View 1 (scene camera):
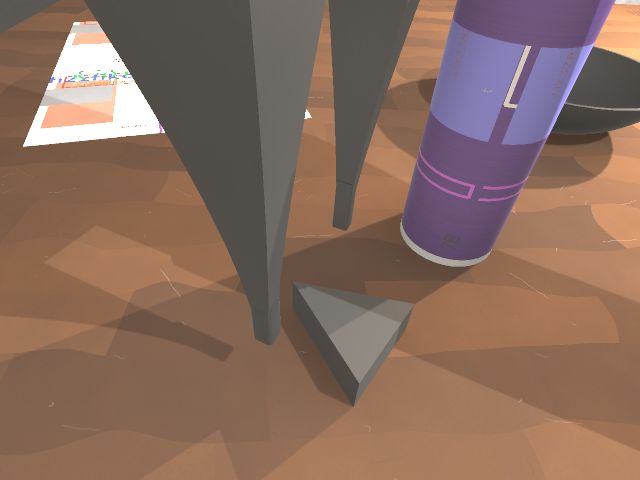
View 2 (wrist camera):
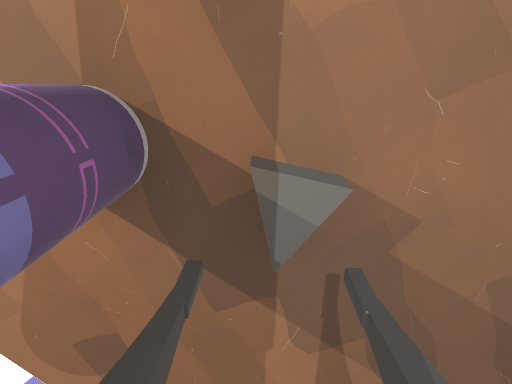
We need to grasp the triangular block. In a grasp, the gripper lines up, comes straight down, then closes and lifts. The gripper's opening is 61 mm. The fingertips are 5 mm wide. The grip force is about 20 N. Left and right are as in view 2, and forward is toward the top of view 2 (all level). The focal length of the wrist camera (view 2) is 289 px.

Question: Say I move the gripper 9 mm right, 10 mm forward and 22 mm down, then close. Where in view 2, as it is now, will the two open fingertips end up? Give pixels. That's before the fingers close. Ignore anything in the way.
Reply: (228, 224) and (352, 230)

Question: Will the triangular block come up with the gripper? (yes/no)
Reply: yes

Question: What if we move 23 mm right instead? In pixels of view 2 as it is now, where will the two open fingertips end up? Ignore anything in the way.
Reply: (256, 268) and (398, 275)

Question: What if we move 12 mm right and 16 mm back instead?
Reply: (231, 298) and (366, 305)

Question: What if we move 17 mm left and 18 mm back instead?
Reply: (167, 299) and (301, 306)

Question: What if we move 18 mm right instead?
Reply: (245, 268) and (386, 275)
